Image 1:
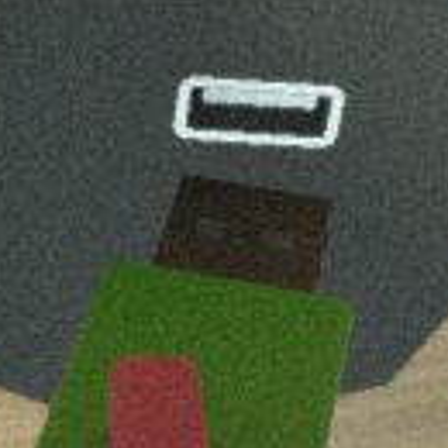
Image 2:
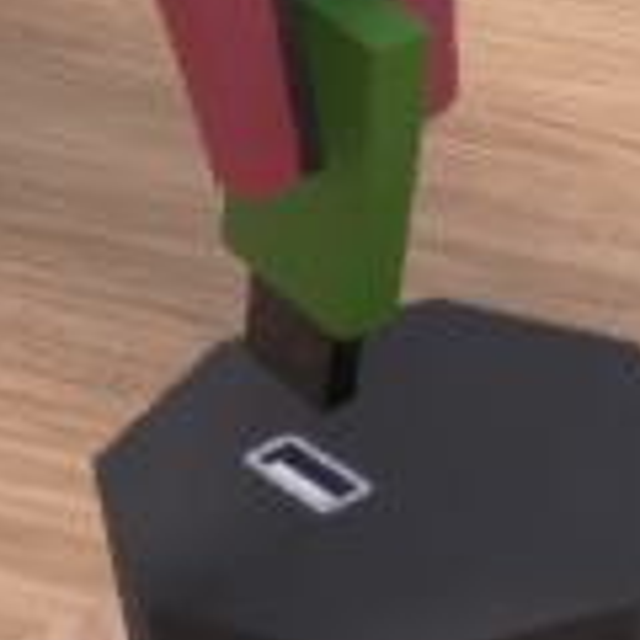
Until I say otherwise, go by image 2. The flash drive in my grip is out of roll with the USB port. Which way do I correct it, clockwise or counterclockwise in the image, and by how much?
Clockwise, by 3°.
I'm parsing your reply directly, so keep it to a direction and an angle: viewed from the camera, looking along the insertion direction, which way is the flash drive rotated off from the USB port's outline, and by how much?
counterclockwise 3°
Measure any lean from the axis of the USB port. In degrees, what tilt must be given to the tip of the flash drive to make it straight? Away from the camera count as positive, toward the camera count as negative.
-9°
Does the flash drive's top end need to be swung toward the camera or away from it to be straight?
The top end needs to be swung away from the camera.
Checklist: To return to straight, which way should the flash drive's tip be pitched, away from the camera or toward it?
The tip should be pitched 9° toward the camera.
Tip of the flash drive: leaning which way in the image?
Left
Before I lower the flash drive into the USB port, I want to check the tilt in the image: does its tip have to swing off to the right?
Yes
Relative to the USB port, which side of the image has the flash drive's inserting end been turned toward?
Left
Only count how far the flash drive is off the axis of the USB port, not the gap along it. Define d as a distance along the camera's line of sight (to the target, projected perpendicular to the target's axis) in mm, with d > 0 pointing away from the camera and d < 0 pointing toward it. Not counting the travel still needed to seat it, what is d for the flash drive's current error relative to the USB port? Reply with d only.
-0.9
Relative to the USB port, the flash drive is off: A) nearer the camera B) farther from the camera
A
